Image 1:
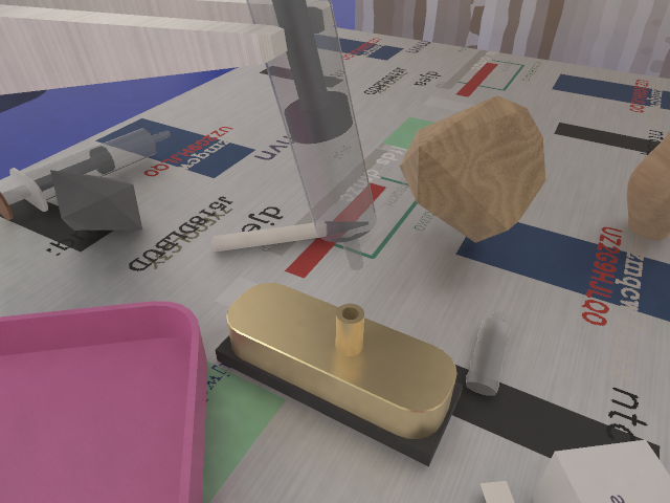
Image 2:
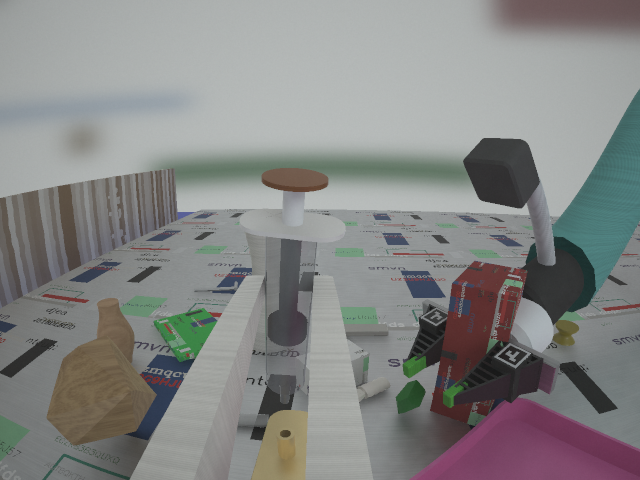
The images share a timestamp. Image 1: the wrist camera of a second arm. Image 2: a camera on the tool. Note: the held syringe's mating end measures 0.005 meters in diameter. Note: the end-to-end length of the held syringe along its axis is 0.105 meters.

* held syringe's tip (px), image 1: (356, 266)
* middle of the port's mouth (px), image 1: (350, 313)
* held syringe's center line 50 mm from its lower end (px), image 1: (314, 102)
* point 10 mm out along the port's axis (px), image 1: (351, 290)
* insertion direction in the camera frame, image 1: [0.00, 0.79, 0.62]
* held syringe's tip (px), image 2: (284, 400)
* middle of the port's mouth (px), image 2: (285, 433)
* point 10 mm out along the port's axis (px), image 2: (284, 419)
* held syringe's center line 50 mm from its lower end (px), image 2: (287, 319)
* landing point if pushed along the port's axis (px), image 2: (287, 431)
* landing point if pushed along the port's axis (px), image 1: (354, 316)
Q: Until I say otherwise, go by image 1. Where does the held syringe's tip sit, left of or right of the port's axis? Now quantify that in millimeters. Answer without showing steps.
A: right, 1 mm
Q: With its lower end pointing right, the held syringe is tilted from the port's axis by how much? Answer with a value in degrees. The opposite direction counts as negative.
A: 13.1
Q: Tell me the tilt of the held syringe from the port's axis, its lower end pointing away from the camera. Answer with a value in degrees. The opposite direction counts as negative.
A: 0.0
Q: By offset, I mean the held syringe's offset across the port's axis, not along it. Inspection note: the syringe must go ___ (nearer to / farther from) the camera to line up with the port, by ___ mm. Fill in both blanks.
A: Farther from, 1 mm
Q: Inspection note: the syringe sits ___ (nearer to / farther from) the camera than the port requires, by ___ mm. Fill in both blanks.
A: Nearer to, 1 mm
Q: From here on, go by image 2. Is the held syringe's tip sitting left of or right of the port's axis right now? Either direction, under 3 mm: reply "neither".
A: neither
